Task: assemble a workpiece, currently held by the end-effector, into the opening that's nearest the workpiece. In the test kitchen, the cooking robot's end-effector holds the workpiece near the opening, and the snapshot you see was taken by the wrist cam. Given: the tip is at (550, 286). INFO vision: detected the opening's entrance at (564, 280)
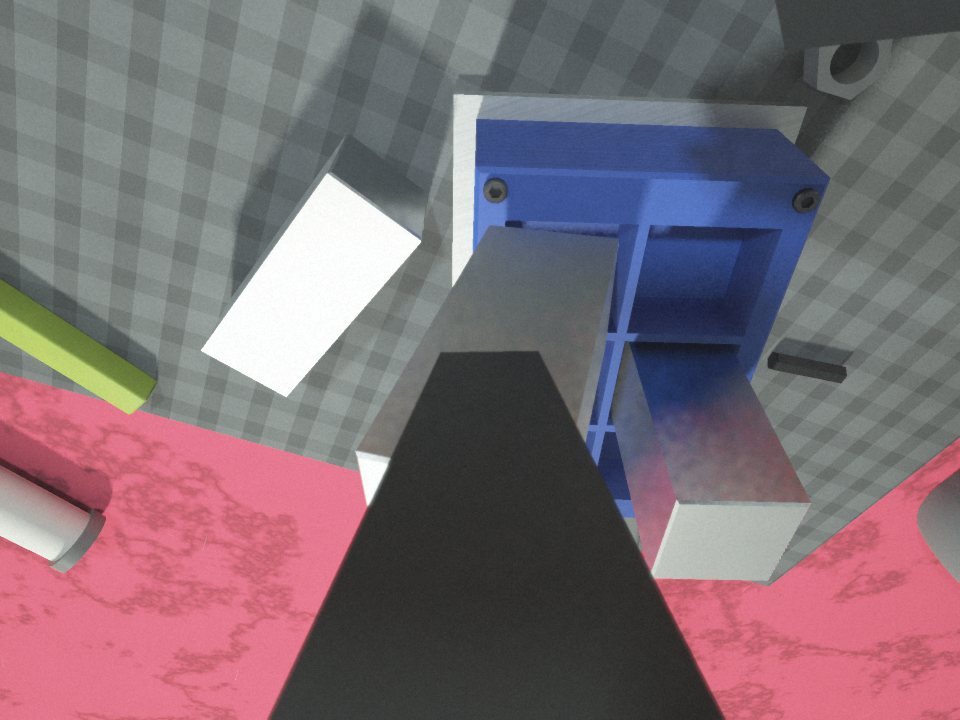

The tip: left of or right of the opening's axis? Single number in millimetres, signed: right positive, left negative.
-4.2

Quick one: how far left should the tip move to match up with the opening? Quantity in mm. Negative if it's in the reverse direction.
-4.2

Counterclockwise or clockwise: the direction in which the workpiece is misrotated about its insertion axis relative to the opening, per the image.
counterclockwise

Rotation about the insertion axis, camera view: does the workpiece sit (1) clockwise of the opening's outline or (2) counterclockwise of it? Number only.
2

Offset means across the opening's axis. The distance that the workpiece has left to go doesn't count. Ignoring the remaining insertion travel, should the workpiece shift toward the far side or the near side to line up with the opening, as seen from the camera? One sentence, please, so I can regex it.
It should shift toward the far side.

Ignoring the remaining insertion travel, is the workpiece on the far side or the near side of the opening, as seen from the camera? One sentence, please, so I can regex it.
It is on the near side.

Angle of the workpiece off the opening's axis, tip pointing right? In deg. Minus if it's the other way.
15

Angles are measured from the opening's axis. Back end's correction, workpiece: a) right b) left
a

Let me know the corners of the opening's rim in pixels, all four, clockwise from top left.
(505, 220), (639, 224), (616, 333), (498, 329)

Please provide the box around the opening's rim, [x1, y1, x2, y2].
[498, 220, 639, 333]

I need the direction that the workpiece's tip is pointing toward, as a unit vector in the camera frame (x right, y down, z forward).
[0.27, -0.60, 0.75]

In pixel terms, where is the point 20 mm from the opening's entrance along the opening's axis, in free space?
(572, 319)

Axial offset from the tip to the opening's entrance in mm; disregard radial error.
14.9 mm

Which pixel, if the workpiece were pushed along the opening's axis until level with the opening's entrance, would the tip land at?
(545, 258)

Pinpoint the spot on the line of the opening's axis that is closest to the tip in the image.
(570, 309)
